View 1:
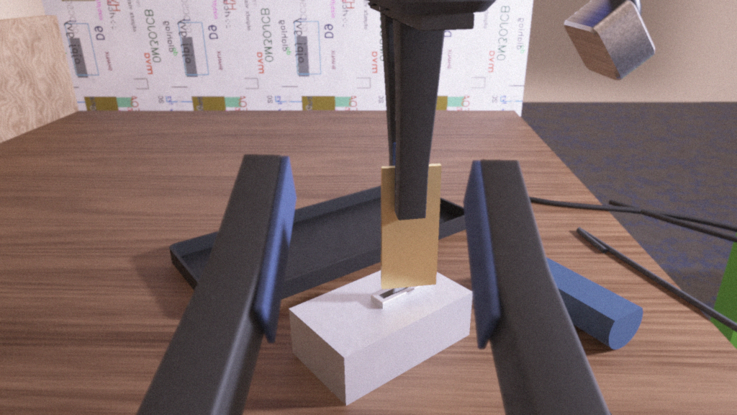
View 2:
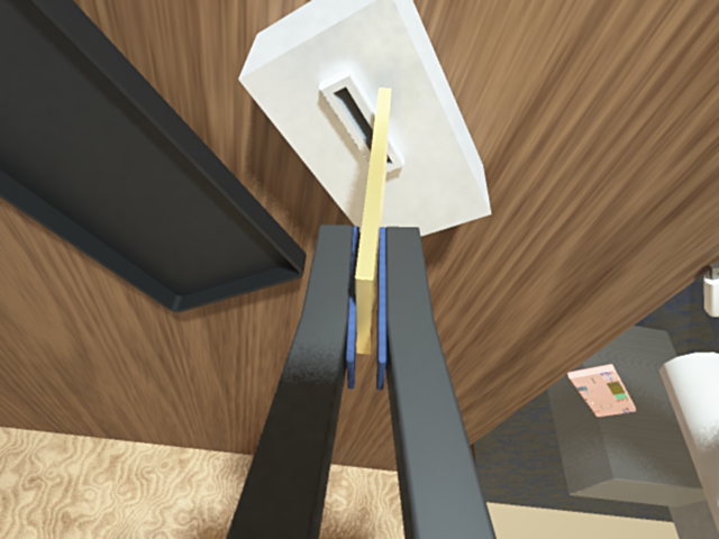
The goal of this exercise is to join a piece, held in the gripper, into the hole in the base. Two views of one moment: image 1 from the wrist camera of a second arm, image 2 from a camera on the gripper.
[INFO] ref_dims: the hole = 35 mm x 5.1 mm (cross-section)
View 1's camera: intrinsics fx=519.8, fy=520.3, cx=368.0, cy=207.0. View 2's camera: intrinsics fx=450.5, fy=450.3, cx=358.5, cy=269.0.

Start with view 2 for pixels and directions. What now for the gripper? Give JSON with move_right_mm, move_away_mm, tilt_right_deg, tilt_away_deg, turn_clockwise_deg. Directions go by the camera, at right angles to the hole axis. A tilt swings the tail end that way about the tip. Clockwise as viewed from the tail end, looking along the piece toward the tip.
{"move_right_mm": -6.3, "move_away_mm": 2.4, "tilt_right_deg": 2, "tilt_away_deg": 1, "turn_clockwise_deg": -29}
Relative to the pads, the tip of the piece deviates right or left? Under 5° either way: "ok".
ok
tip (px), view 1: (408, 285)
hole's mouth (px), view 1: (402, 287)
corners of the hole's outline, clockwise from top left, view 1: (378, 295), (420, 276), (426, 279), (383, 298)
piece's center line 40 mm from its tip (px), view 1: (410, 225)
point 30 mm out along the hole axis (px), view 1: (403, 244)
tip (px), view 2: (382, 133)
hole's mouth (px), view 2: (364, 130)
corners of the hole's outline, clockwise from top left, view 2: (332, 93), (346, 86), (393, 163), (380, 168)
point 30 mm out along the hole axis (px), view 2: (360, 187)
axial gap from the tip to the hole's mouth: 4.7 mm
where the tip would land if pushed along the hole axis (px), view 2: (383, 125)
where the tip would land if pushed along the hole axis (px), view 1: (408, 292)
